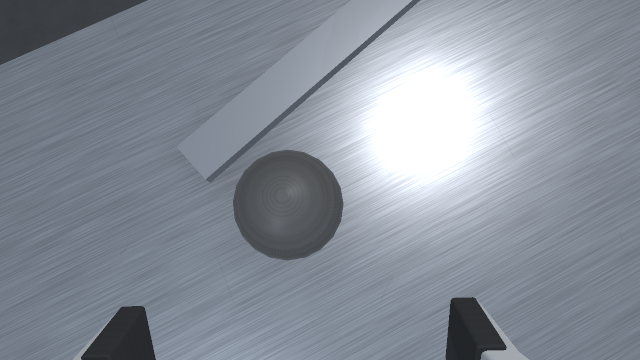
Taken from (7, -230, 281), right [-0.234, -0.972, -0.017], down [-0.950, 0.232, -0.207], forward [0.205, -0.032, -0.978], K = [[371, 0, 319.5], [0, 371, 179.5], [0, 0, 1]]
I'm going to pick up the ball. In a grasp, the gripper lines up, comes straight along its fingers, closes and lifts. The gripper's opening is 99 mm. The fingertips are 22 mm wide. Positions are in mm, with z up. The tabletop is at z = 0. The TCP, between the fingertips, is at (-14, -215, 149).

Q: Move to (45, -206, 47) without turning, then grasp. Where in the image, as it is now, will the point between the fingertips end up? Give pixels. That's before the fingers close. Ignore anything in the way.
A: (275, 208)

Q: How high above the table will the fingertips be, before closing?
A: 47 mm

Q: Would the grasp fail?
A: No.
